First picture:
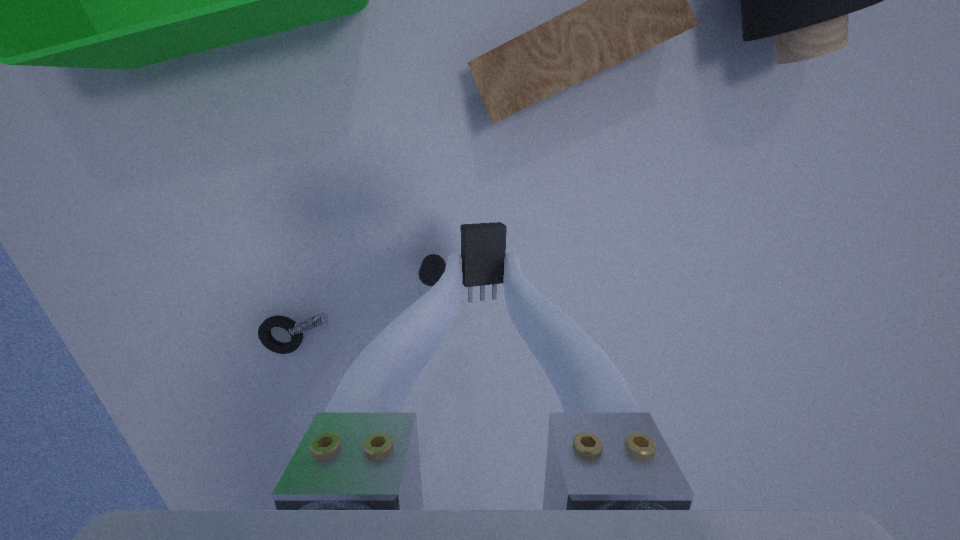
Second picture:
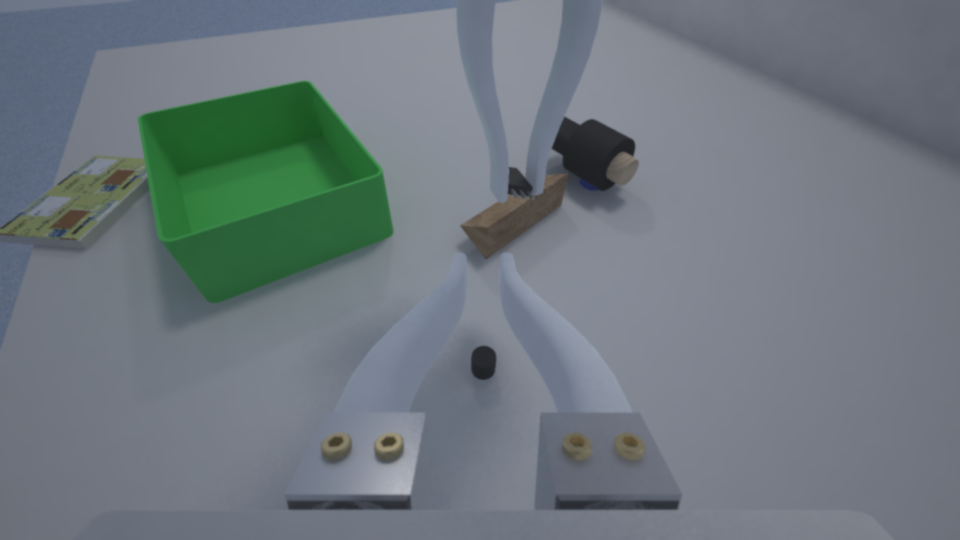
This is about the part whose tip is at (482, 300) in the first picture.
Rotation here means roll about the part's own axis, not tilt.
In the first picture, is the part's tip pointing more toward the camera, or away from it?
Away
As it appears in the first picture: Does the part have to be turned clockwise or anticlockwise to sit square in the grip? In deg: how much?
Clockwise, 18 deg
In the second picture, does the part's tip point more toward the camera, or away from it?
Toward
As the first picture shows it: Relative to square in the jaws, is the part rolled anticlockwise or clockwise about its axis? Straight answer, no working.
Anticlockwise
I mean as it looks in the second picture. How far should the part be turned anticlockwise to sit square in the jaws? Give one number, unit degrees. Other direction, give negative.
18
